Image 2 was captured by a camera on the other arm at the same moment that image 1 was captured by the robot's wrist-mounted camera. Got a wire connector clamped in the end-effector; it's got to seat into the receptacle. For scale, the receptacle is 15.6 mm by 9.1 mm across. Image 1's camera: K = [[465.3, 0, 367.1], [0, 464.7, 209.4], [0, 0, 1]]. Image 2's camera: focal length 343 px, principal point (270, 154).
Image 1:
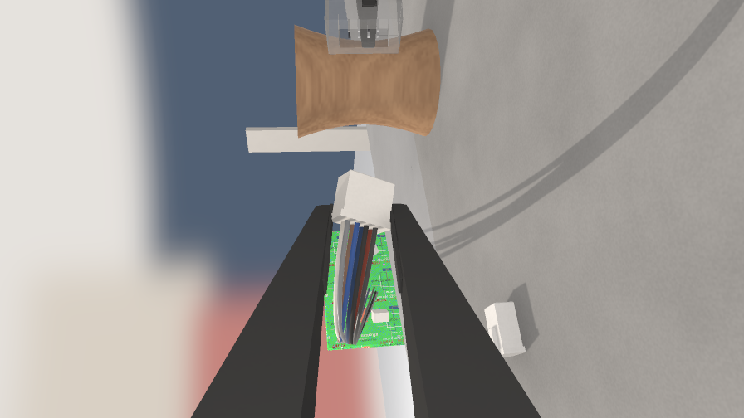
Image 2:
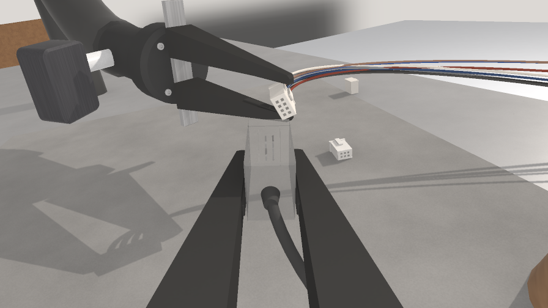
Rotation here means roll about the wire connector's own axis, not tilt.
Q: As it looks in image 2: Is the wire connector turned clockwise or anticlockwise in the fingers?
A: Anticlockwise
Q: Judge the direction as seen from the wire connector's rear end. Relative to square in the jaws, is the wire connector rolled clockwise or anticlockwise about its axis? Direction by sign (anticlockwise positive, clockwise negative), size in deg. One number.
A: -27
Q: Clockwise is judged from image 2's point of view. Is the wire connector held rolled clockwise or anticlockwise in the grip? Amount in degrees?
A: 27° anticlockwise
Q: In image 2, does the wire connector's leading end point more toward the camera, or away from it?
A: Toward
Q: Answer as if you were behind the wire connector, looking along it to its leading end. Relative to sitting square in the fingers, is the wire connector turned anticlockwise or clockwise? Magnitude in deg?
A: 27° clockwise
